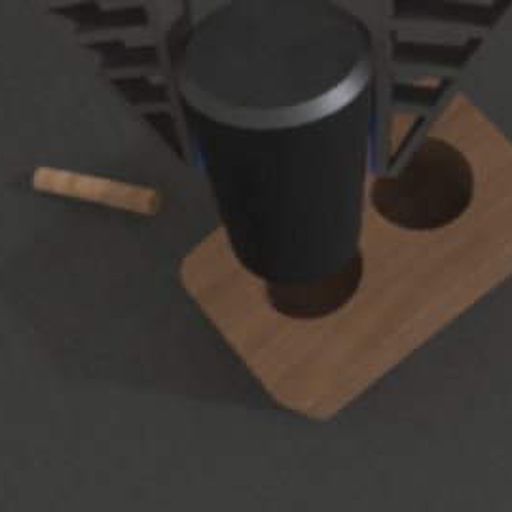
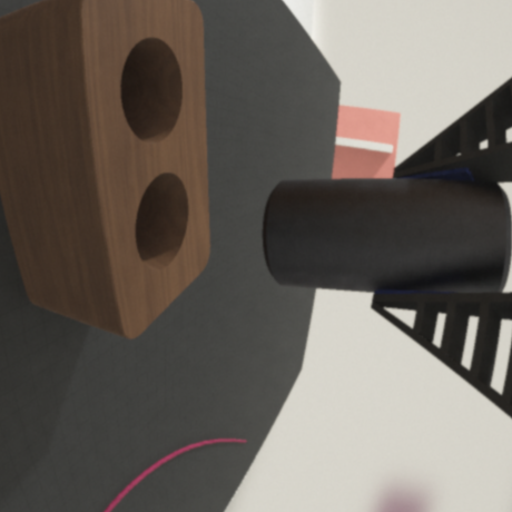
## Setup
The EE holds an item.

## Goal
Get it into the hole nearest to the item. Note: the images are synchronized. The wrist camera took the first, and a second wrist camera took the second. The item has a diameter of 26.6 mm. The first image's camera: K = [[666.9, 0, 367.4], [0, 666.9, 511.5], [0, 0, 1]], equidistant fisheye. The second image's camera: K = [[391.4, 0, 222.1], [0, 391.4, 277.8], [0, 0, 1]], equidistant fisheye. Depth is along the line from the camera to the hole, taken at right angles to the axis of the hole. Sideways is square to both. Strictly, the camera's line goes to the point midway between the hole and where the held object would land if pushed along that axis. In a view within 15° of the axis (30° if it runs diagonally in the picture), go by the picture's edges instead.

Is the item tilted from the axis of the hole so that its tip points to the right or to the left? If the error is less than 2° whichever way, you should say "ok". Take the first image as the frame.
left
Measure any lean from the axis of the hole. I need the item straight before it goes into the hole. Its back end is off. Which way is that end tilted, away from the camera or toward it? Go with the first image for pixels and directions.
Away from the camera.
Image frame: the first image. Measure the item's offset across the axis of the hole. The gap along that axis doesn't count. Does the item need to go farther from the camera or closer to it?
Farther from the camera, by 3 mm.
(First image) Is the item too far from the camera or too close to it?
Too close to the camera, by 3 mm.
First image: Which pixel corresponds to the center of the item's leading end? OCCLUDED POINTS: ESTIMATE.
(295, 229)
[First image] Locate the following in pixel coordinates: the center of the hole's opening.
(308, 266)
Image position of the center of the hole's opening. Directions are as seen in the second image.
(164, 221)
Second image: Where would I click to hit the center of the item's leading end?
(280, 232)
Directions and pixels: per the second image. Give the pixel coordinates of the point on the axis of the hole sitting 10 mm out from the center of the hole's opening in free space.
(196, 226)
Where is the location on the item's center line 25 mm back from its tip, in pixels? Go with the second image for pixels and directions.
(379, 235)
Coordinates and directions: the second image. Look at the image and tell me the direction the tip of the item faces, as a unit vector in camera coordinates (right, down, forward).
[-0.88, -0.06, 0.48]
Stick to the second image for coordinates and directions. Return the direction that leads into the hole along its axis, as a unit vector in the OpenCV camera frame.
[-0.91, -0.20, 0.36]
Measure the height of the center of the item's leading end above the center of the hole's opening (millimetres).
32
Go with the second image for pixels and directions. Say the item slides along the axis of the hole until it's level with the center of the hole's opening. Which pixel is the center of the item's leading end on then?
(169, 215)
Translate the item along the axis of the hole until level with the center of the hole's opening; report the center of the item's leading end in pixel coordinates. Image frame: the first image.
(318, 273)
